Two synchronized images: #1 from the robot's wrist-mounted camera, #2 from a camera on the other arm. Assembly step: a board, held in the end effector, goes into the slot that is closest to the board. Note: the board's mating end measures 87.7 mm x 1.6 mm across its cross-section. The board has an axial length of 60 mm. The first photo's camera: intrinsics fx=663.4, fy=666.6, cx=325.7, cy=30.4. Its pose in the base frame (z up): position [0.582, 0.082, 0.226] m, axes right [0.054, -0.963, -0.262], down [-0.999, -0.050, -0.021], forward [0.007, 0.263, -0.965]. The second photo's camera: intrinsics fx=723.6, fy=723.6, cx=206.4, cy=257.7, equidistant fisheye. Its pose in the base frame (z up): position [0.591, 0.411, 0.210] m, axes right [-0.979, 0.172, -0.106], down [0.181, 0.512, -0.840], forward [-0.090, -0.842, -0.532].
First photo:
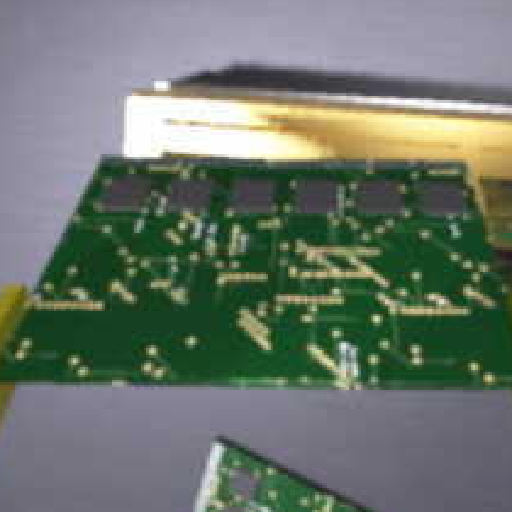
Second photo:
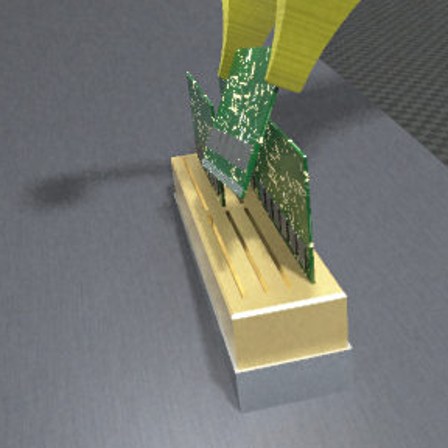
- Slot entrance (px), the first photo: (305,132)
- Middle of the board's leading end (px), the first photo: (284,159)
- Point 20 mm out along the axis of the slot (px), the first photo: (290,142)
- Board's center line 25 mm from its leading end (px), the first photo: (277,232)
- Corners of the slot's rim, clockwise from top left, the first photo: (168,117), (453,140), (453,147), (167,125)
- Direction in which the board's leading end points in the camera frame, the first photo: [0.01, -0.43, 0.90]
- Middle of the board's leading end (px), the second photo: (219,180)
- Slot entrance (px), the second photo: (224,250)
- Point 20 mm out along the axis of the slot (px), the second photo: (219,209)
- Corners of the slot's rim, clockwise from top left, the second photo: (206,215), (210,215), (246,294), (241,295)
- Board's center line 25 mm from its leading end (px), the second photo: (236,124)
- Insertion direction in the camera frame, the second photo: [0.12, 0.89, 0.45]
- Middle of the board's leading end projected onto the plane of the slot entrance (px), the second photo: (228,248)
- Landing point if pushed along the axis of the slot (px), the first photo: (310,140)
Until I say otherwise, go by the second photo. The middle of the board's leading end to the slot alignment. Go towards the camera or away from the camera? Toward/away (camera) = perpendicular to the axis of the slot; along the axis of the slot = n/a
Towards
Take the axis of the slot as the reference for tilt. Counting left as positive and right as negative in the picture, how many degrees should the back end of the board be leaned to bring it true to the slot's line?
24°
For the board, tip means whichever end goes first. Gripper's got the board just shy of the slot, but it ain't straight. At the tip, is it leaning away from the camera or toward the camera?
Toward
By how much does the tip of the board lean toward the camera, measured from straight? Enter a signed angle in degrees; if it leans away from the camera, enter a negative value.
14°
